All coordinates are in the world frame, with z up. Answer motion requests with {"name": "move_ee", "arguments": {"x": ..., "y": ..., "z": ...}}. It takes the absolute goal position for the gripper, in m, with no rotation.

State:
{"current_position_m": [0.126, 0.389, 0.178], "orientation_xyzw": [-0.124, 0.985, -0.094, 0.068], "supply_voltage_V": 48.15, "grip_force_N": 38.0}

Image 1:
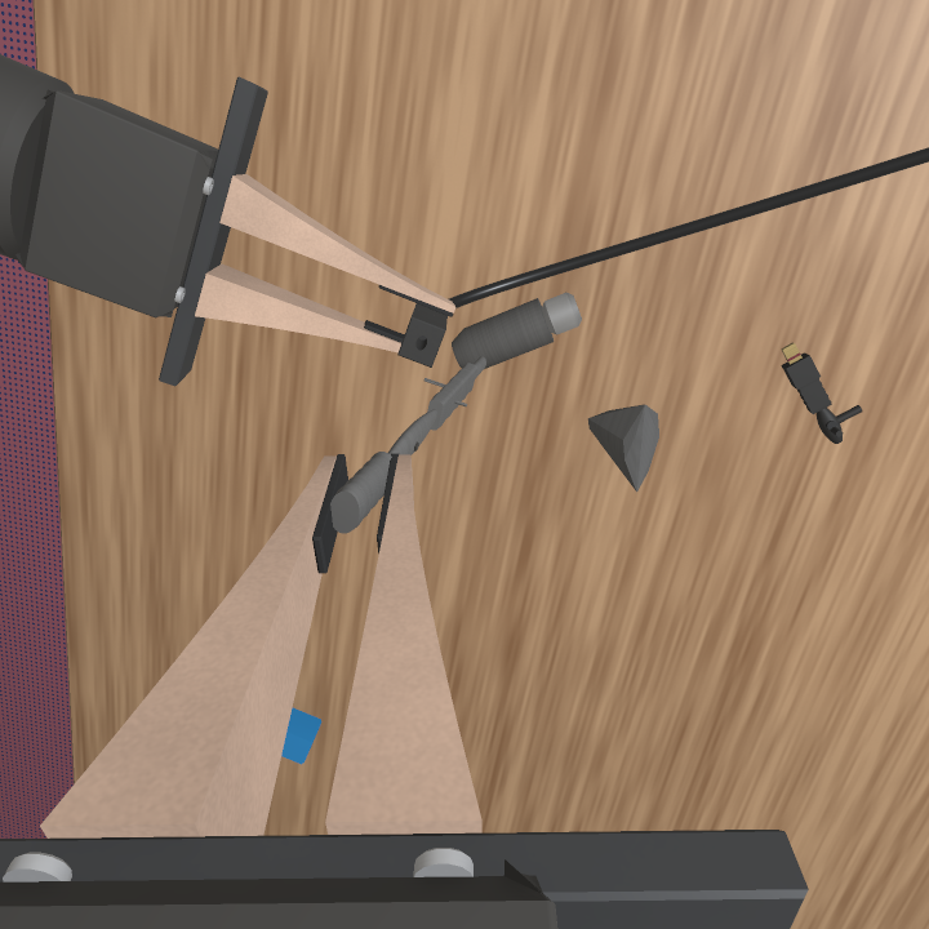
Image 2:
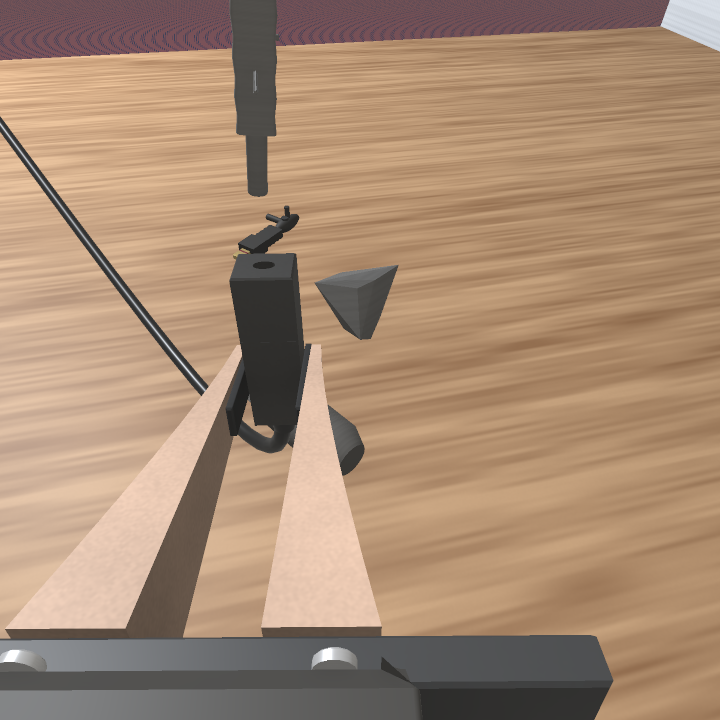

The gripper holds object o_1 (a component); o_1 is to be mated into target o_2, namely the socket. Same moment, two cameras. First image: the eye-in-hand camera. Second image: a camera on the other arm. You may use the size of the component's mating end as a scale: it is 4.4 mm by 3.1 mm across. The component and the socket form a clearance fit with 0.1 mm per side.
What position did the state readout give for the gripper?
[0.126, 0.389, 0.178]

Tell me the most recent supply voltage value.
48.15 V

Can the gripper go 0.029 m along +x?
{"name": "move_ee", "arguments": {"x": 0.155, "y": 0.389, "z": 0.178}}
